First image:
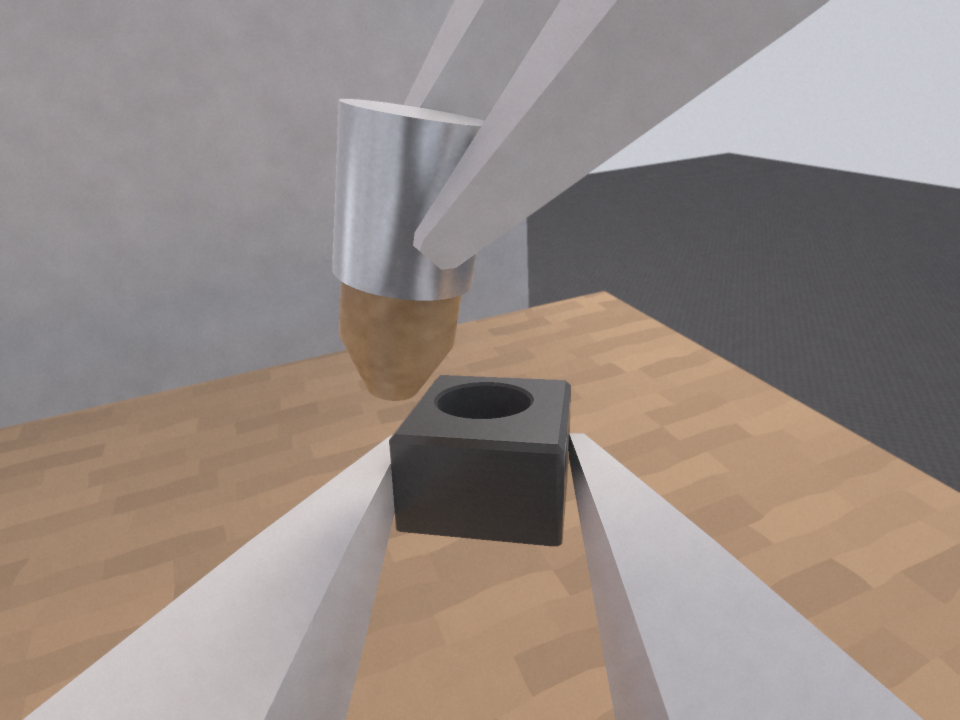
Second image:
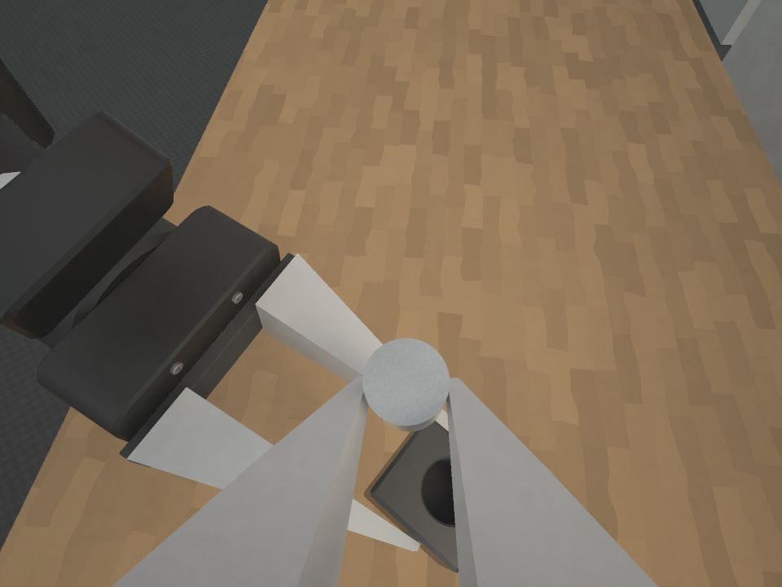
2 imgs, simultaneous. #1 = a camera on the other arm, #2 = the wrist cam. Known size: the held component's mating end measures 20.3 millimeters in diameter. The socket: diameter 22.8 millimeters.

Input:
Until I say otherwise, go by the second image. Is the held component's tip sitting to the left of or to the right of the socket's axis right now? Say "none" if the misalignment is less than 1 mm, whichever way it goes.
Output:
left
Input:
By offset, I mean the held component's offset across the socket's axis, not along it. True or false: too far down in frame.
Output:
False
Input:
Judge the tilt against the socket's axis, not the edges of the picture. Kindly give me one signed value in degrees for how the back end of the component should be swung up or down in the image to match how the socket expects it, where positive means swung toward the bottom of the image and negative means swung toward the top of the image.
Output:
-5°
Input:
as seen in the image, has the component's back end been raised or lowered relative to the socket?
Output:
it's been lowered.
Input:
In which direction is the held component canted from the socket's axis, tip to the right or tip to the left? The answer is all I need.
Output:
right
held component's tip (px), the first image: [392, 387]
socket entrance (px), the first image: [483, 399]
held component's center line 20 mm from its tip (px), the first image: [402, 285]
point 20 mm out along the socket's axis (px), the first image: [482, 318]
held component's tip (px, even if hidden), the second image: [410, 402]
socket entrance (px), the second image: [452, 490]
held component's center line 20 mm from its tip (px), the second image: [408, 394]
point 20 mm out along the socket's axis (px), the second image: [469, 488]
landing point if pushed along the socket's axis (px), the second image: [403, 409]
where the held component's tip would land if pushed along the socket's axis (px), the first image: [397, 458]
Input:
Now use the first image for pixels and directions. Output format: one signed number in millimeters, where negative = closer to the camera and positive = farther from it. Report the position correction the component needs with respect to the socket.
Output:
28.5
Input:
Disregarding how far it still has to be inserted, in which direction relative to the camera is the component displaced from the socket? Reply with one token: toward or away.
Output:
toward
